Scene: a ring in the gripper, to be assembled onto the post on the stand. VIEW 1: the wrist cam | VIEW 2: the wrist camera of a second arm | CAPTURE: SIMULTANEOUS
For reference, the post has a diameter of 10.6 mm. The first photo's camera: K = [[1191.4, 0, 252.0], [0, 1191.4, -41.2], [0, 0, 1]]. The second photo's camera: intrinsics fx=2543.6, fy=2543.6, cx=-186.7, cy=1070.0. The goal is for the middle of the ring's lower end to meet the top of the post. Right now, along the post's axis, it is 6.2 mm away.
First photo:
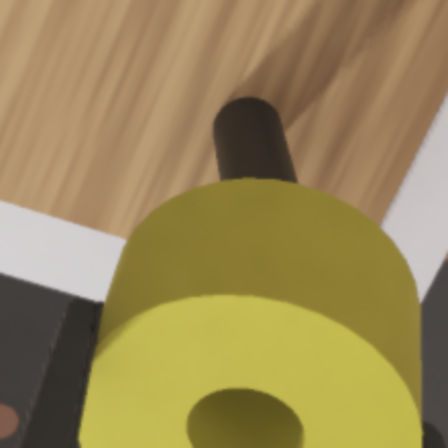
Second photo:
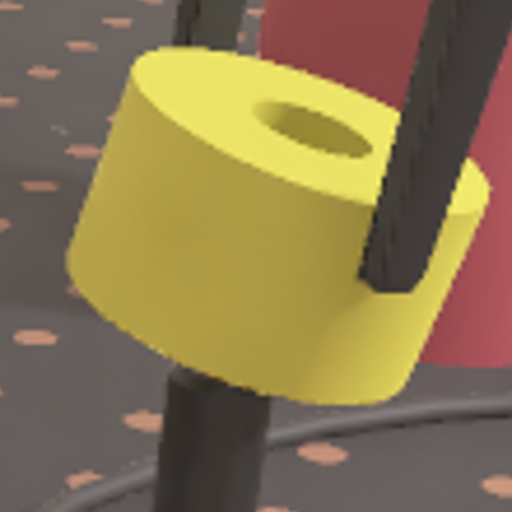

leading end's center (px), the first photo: x=265, y=303
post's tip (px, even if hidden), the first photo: x=281, y=290
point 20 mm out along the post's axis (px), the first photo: x=306, y=404
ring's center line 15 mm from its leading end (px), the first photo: x=249, y=405
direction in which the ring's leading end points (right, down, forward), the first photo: [0.12, -0.43, 0.90]
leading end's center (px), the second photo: x=236, y=317
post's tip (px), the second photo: x=222, y=366
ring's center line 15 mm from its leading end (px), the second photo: x=296, y=166
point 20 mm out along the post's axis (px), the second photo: x=250, y=158
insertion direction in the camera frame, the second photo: [-0.04, 0.82, 0.58]
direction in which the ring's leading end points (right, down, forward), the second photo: [-0.27, 0.75, 0.61]
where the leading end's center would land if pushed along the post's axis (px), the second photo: x=228, y=380
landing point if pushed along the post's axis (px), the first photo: x=259, y=272
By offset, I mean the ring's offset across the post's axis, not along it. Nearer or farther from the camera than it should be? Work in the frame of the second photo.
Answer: nearer
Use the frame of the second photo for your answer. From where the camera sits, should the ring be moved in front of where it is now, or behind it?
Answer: behind
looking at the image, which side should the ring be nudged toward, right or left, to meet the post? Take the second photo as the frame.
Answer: left
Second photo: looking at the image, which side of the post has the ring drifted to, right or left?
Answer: right
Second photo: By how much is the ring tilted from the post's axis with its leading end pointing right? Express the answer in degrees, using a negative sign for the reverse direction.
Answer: -14.1
